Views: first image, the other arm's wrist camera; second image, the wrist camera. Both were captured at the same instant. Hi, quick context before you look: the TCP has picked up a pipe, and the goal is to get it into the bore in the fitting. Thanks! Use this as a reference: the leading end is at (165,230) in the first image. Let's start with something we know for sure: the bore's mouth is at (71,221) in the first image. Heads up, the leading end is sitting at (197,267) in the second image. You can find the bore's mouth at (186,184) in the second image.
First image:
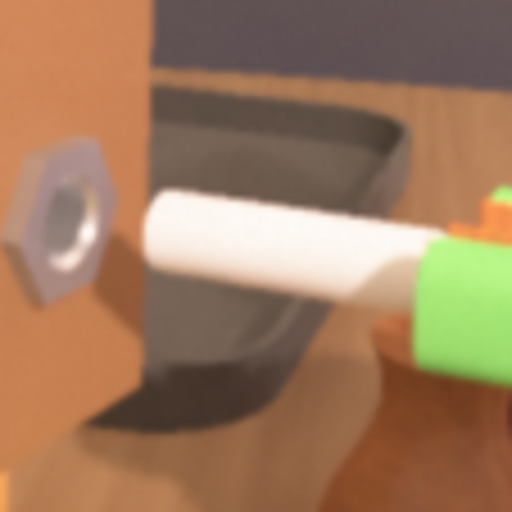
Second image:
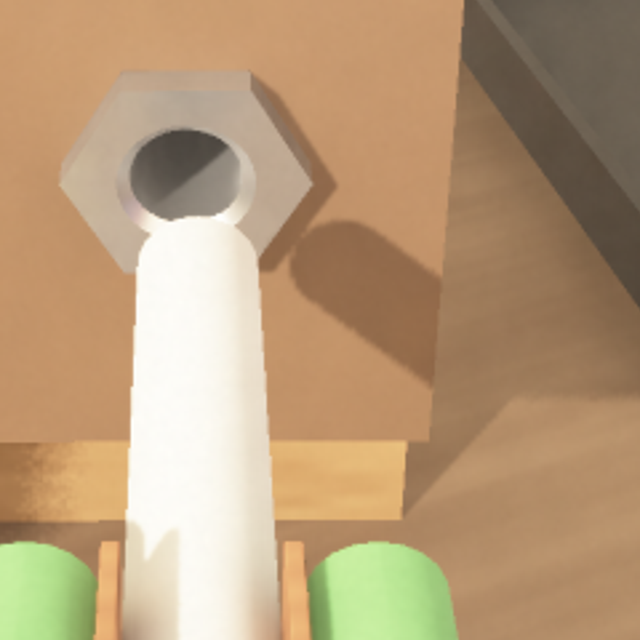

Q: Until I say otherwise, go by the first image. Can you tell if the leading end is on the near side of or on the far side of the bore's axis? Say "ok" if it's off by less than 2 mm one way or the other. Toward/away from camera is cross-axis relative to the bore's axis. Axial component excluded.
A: ok
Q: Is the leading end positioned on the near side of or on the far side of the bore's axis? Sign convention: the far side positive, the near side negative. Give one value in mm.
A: 0.3
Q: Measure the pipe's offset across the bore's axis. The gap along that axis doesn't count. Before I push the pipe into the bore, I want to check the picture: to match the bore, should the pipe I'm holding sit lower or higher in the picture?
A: lower
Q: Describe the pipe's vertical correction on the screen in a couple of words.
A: Move it down
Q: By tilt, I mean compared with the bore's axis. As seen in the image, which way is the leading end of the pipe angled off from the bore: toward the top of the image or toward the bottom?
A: bottom
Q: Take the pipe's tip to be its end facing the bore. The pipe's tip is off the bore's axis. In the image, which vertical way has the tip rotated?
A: Down
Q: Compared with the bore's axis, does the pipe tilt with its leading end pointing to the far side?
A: Yes
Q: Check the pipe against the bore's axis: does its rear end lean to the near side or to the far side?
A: Near side
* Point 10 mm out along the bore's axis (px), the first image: (134,236)
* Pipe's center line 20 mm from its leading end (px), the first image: (303,253)
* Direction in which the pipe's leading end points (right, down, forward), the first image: [-0.80, -0.13, 0.58]
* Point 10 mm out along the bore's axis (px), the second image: (186,251)
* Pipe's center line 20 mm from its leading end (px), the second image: (199,422)
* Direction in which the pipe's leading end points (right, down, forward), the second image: [0.00, -0.39, 0.92]
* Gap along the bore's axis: 14.0 mm
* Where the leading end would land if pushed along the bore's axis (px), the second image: (196,172)
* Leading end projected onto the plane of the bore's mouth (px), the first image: (75,210)
